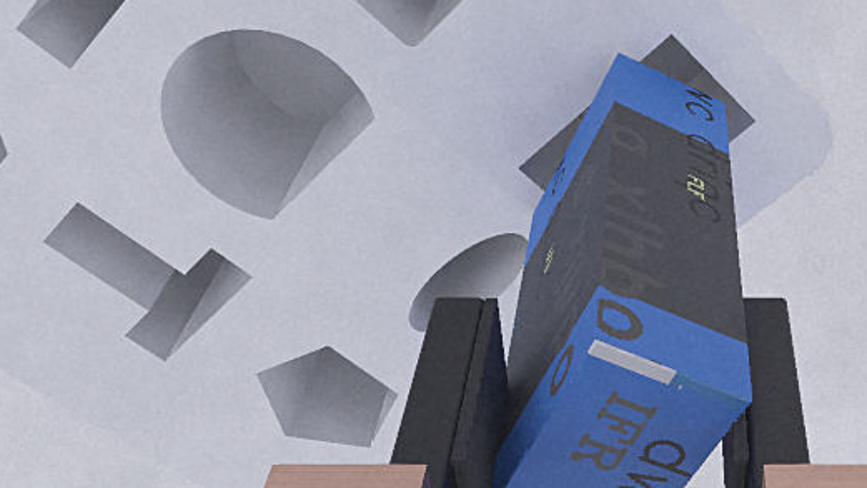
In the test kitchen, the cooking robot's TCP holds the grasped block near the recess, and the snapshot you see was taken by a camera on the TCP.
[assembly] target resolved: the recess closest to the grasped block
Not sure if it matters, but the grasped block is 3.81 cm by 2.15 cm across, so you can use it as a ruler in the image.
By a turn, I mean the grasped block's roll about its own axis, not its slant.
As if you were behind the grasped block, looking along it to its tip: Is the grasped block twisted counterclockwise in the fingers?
no

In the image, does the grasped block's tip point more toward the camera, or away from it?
away
